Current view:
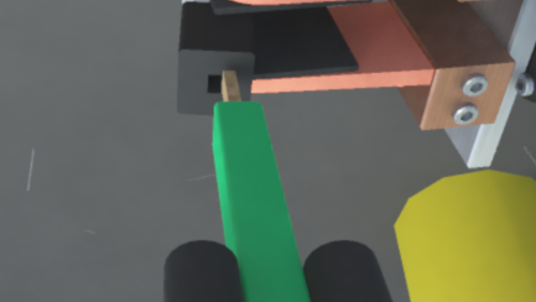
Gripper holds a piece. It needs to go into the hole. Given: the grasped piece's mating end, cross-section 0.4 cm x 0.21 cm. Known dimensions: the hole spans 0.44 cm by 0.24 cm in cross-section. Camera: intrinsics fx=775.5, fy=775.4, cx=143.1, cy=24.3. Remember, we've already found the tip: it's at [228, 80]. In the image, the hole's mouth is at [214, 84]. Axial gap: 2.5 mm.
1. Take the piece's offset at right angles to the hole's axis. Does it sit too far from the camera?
No.
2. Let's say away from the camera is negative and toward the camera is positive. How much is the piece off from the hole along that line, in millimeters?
+3 mm
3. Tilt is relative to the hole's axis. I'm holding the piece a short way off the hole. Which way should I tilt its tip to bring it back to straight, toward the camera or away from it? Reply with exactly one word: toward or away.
toward
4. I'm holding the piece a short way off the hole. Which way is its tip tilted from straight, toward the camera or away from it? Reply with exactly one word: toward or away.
away
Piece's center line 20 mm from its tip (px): [241, 148]
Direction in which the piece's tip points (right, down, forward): [0.00, -0.46, 0.89]
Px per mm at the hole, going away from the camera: 4.2
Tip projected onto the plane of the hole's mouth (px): [228, 71]
